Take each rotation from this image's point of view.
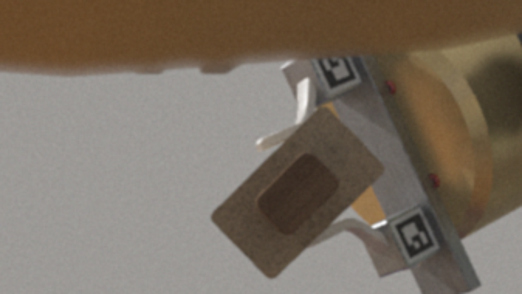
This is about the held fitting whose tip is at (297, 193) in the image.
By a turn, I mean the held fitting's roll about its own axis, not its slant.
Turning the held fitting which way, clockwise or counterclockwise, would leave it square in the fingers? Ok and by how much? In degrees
Clockwise, 19 degrees
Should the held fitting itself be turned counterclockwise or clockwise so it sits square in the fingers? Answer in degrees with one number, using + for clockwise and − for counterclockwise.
+19
